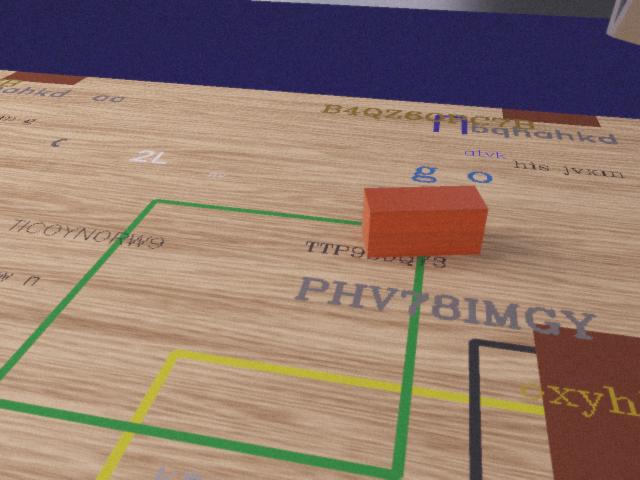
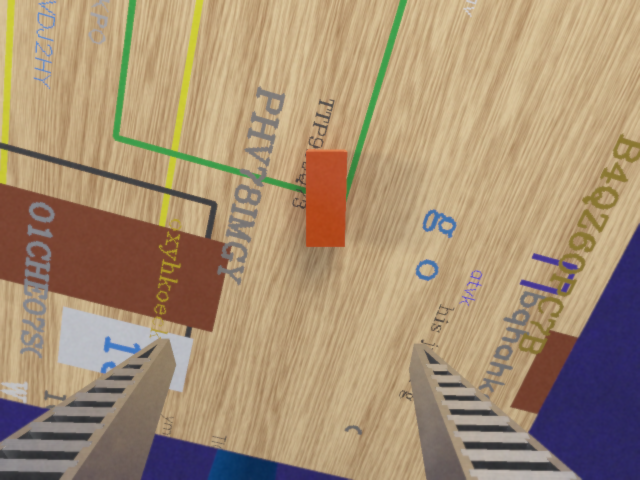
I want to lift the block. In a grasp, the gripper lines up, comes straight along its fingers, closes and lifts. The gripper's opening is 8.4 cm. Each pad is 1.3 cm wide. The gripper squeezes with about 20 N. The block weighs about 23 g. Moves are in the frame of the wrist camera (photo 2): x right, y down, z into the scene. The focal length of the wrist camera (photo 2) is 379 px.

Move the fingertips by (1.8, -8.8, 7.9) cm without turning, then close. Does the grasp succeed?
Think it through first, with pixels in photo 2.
Open fingertips: (259, 154) and (409, 157)
Their height above the table: 0.6 cm
Way in: clear.
The fingers overlap it by 2.1 cm from their tips.
Width at the pads: 2.2 cm
Once gripped, the pads press on it head-on.
Weight: about 23 g
Center of mass: (325, 197)
The pads can hold that.
Answer: Yes

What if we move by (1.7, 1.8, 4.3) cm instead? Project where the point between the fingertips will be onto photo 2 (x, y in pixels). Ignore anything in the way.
(334, 365)

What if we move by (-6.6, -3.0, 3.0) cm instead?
(143, 264)

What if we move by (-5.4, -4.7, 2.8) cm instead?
(170, 223)
